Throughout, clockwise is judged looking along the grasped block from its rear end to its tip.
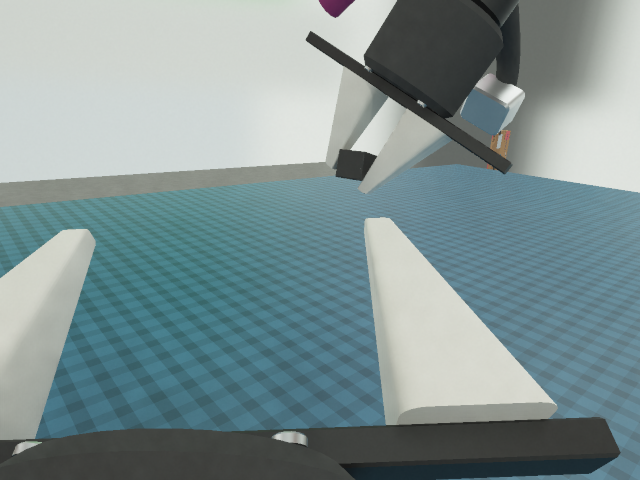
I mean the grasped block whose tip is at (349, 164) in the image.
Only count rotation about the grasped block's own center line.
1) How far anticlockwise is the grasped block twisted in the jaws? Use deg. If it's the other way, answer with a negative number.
-27.6

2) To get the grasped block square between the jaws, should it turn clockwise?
no
